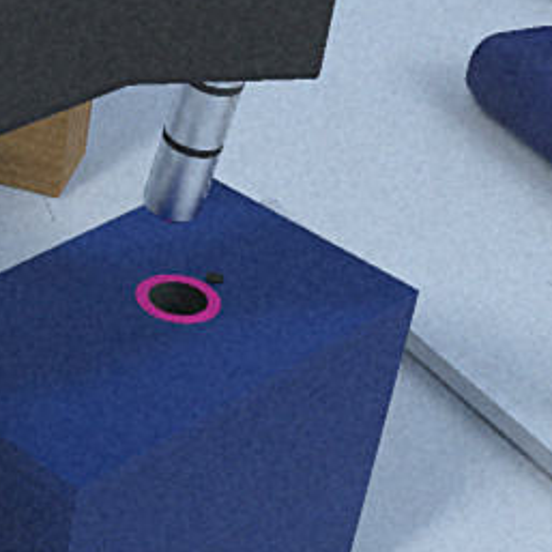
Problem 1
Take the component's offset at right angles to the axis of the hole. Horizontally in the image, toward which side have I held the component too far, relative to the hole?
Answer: The left.
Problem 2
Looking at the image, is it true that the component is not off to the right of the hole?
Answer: Yes
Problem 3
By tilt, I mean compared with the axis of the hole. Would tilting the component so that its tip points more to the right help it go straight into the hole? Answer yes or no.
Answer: yes
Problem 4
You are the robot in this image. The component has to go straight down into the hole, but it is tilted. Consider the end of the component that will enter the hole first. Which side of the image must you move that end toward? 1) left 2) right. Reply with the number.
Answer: 2
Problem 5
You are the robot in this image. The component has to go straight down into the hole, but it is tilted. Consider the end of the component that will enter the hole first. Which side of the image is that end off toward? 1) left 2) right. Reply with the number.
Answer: 1
